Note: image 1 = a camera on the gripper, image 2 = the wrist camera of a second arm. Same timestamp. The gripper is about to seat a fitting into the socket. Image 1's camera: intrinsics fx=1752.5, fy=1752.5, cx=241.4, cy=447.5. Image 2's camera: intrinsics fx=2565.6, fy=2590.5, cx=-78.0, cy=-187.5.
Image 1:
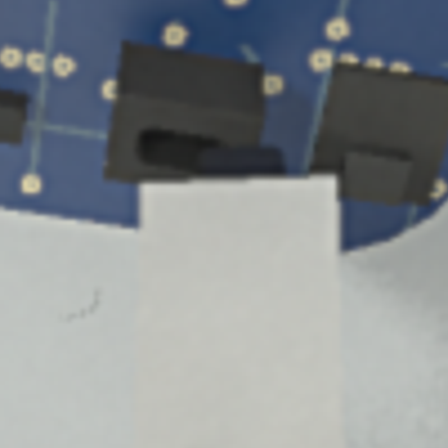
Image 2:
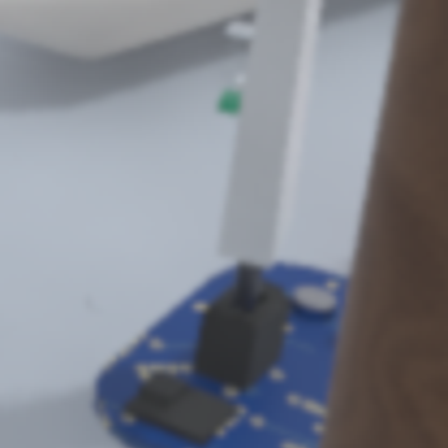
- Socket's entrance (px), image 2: x=248, y=300
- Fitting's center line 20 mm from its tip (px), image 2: x=270, y=128

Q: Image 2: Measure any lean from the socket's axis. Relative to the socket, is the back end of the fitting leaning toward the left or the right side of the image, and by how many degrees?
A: Toward the left side, 2 degrees
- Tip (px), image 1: x=240, y=162

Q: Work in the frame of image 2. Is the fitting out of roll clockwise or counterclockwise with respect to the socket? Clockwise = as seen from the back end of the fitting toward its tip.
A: Counterclockwise

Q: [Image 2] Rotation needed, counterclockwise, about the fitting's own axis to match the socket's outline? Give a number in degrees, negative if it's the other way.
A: -13
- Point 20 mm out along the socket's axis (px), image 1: x=172, y=322

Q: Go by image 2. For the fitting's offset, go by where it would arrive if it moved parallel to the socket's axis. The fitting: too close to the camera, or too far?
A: Too close

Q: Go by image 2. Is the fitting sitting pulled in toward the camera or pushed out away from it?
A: Pulled in toward the camera, 3.8 mm.
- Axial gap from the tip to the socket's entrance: 1.9 mm
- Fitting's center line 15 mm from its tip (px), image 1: x=240, y=295
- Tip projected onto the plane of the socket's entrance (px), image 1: x=241, y=148
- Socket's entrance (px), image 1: x=182, y=151

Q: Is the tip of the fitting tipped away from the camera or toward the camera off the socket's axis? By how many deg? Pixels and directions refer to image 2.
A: 0°

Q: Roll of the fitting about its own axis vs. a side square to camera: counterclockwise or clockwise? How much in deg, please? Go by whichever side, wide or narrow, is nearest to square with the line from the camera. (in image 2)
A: Hard to tell from this view: somewhere between 29° clockwise and 9° counterclockwise. A closer look or another angle would help.
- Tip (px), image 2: x=245, y=299
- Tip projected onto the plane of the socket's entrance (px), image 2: x=242, y=315
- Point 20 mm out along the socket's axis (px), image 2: x=279, y=132

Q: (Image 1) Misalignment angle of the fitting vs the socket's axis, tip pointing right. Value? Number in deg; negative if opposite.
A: 0

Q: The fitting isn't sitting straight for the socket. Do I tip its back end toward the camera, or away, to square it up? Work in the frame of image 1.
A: Toward
